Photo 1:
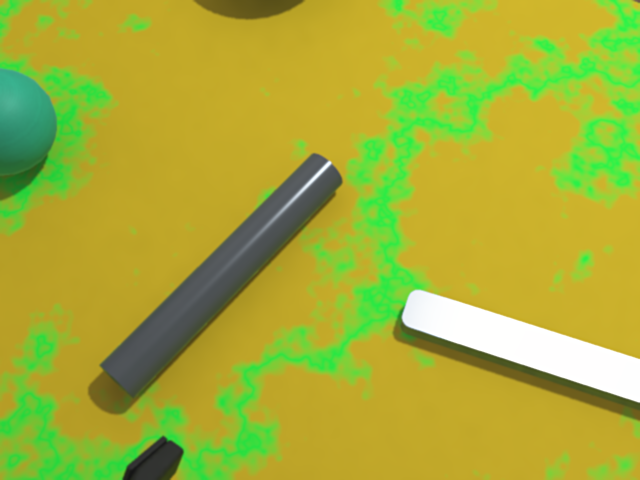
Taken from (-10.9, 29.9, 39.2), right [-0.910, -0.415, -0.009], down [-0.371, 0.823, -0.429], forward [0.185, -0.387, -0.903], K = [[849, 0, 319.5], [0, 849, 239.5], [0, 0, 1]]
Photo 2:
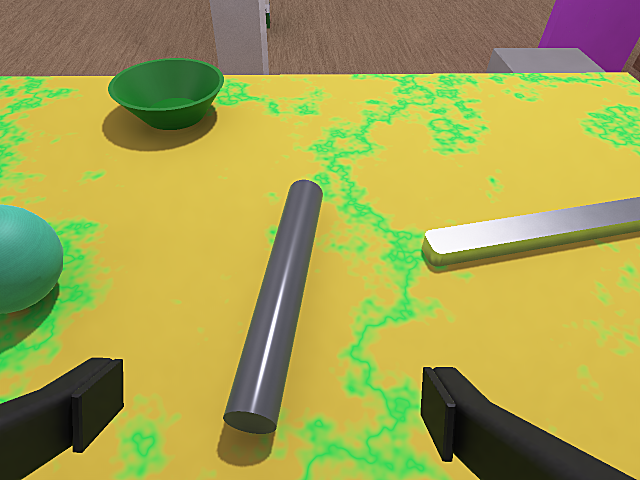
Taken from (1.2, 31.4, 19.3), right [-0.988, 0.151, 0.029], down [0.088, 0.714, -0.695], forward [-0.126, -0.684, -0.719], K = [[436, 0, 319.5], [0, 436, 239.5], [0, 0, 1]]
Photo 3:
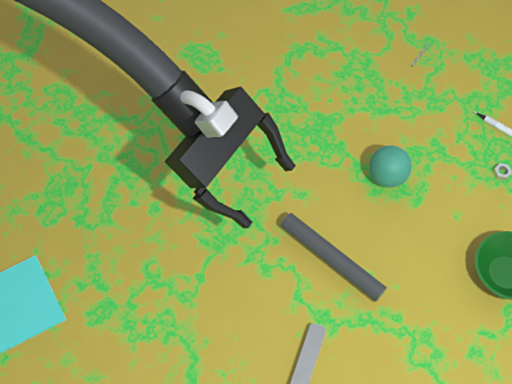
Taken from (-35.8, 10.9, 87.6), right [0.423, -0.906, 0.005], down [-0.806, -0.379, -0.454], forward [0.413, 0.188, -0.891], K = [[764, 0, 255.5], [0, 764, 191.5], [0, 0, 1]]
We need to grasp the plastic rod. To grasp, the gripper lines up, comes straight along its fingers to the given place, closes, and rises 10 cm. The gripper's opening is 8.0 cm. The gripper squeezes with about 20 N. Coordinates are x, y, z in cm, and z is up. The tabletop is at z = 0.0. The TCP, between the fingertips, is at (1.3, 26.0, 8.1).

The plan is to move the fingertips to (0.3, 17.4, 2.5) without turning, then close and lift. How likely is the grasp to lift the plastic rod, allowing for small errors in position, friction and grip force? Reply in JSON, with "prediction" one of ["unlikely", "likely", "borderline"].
{"prediction": "unlikely"}

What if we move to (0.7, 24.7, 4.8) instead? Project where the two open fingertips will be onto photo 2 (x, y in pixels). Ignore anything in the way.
(174, 390) and (406, 396)

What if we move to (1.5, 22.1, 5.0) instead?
(157, 325) and (367, 331)

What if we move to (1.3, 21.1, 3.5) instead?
(174, 323) and (364, 328)

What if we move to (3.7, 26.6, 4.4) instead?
(74, 467) and (331, 473)
